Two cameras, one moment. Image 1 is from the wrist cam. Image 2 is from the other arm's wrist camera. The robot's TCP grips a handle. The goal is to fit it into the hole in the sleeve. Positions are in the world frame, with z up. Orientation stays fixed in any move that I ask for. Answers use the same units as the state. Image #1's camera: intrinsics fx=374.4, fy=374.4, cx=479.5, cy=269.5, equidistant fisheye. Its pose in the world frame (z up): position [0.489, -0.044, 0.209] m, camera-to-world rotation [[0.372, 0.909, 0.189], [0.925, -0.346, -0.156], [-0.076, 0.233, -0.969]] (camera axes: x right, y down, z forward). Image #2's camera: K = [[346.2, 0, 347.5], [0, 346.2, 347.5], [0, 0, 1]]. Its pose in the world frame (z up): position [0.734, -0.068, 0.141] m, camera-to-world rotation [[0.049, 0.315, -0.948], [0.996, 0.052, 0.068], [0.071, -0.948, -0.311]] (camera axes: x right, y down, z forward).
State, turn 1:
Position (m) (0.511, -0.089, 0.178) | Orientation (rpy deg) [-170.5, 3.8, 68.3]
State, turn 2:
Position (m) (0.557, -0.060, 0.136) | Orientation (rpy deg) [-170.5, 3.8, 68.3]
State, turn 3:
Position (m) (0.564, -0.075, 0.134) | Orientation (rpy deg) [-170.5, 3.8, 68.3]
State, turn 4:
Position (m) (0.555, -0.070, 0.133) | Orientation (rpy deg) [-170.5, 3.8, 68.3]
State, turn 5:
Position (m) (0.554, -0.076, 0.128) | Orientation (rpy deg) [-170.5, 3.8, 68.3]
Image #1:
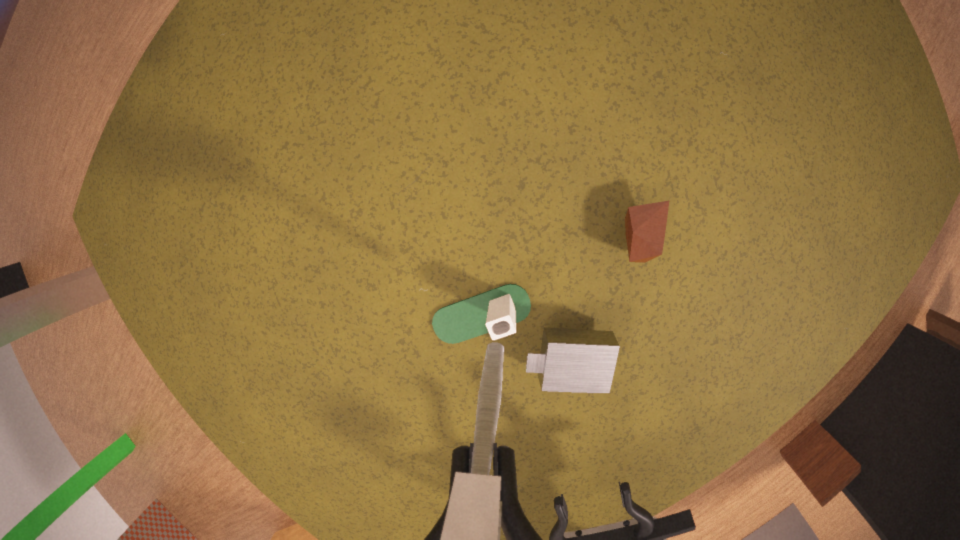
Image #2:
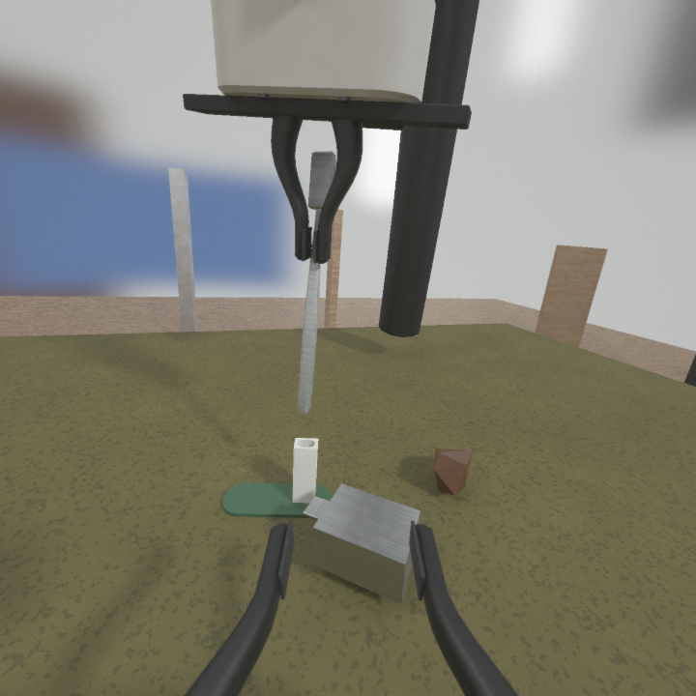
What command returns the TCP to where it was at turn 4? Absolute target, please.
(0.555, -0.070, 0.133)

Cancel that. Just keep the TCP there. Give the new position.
(0.554, -0.076, 0.128)

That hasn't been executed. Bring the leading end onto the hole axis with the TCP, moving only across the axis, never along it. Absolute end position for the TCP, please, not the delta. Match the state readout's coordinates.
(0.554, -0.074, 0.128)

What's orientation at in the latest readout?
[-170.5, 3.8, 68.3]
